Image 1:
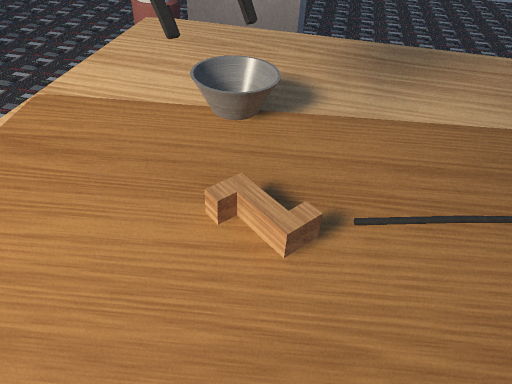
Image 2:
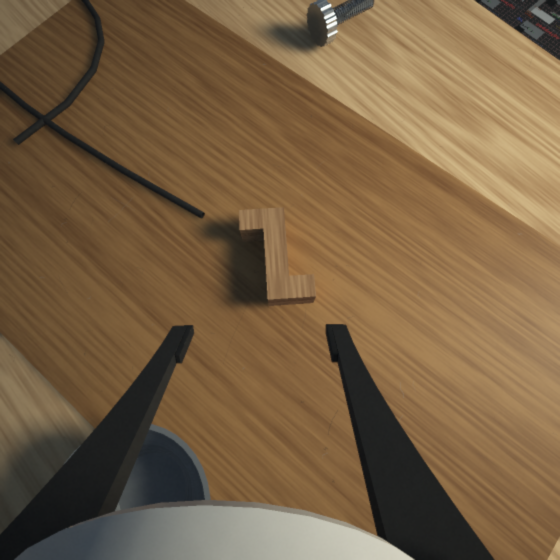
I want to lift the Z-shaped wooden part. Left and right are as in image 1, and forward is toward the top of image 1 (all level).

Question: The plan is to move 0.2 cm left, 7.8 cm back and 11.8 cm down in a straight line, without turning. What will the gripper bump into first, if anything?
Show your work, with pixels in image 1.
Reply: Path of the gripper's tip: (215, 29) to (207, 219)
Height above the table: 13.6 cm to 1.8 cm
After 13.1 cm, a finger hits the Z-shaped wooden part at (238, 192).
Answer: The Z-shaped wooden part
